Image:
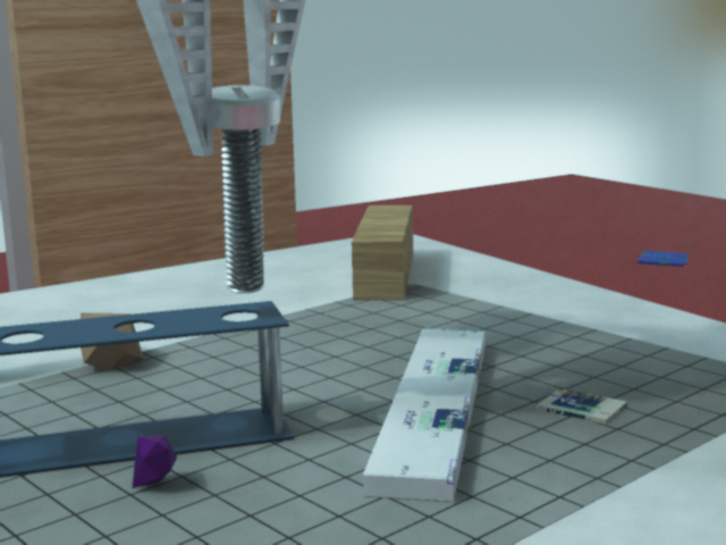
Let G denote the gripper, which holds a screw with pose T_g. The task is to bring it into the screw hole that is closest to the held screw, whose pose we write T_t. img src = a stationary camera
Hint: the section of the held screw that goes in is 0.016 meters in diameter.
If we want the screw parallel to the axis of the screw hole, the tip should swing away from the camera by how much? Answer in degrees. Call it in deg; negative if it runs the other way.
-8
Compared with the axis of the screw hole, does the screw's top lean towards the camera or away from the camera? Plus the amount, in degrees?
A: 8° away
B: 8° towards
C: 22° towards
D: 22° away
B
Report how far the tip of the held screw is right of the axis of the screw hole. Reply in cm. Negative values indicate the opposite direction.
0.24
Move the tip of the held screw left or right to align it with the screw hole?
left
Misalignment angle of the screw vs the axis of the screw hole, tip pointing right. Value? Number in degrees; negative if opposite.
-1
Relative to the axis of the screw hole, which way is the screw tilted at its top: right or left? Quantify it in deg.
1° right
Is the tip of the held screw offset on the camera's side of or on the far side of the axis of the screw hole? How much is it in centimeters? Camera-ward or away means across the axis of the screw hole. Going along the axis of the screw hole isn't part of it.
0.07 cm to the far side
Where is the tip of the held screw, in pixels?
[245, 286]
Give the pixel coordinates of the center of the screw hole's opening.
[241, 315]
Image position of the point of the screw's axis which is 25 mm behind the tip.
[243, 229]
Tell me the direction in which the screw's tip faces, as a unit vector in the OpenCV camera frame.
[-0.02, 0.93, 0.37]
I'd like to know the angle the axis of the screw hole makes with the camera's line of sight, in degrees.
74
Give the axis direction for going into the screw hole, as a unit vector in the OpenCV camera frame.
[0.02, 0.97, 0.24]
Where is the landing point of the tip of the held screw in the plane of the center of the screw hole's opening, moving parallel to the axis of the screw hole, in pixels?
[246, 314]
